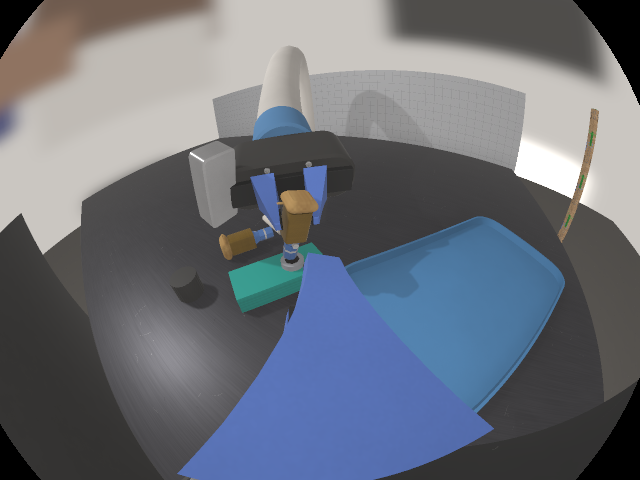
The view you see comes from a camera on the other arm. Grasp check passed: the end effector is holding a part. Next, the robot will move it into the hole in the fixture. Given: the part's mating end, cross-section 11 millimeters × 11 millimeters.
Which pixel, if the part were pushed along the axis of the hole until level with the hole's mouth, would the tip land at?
(289, 256)
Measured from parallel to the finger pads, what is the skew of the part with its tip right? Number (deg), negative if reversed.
-15.1
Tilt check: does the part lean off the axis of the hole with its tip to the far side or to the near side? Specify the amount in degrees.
7.5° to the far side
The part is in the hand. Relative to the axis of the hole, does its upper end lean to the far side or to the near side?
near side
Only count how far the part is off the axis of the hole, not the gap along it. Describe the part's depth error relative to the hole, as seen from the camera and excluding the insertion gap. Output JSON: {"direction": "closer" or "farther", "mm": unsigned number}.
{"direction": "farther", "mm": 3.8}
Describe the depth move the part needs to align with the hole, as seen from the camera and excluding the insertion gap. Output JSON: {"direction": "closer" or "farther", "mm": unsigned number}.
{"direction": "closer", "mm": 3.8}
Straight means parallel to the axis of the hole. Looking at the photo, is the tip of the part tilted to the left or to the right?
To the left.
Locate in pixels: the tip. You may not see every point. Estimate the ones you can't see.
(289, 255)
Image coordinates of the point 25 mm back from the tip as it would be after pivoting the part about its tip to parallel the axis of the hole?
(285, 229)
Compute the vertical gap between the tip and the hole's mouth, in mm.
1.6
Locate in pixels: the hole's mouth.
(292, 259)
